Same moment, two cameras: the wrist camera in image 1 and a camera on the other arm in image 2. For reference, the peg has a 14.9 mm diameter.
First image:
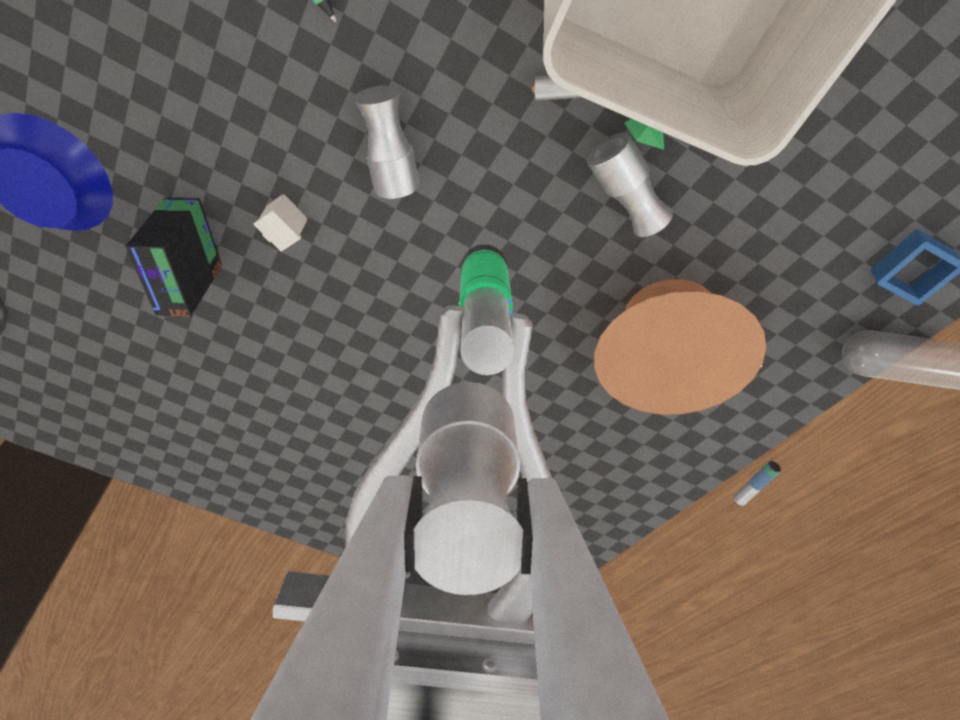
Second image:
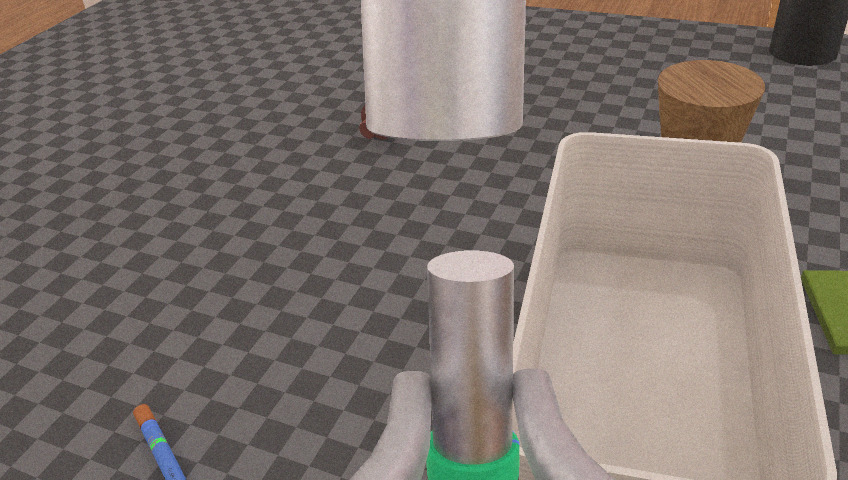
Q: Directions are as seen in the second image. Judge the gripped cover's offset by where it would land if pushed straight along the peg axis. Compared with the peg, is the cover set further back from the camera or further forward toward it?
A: Further forward

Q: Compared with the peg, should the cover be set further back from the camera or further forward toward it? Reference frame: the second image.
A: Further back

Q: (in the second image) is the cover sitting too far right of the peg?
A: no
